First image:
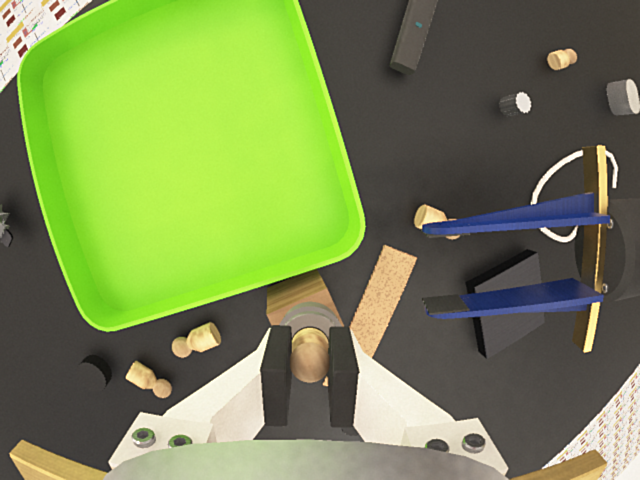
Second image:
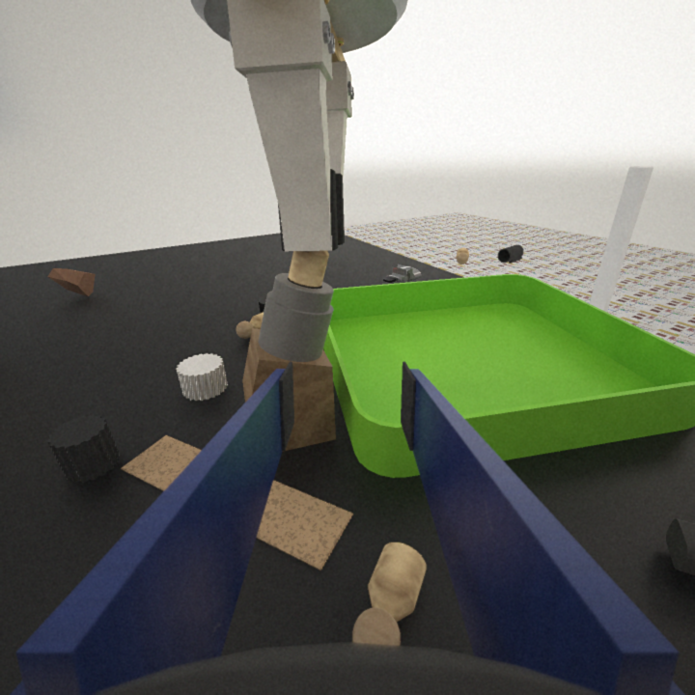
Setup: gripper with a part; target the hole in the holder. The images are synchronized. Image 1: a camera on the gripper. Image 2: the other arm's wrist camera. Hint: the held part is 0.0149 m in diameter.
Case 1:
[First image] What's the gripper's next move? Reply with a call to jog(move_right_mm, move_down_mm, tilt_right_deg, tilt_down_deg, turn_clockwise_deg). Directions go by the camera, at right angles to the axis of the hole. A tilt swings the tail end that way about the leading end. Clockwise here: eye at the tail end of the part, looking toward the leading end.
jog(0.0, -0.2, 0, 0, 0)
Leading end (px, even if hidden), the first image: (310, 345)
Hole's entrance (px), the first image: (310, 345)
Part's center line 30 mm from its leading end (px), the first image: (309, 366)
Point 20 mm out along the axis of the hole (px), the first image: (309, 357)
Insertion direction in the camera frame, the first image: [-0.03, 0.09, 1.00]
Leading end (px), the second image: (304, 281)
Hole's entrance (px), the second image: (305, 282)
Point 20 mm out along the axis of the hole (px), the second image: (315, 236)
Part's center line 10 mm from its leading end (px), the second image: (310, 259)
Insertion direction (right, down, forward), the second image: [-0.26, 0.89, 0.37]
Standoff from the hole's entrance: 0.4 mm
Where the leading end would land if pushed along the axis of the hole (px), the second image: (304, 282)
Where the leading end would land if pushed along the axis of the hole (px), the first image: (310, 345)
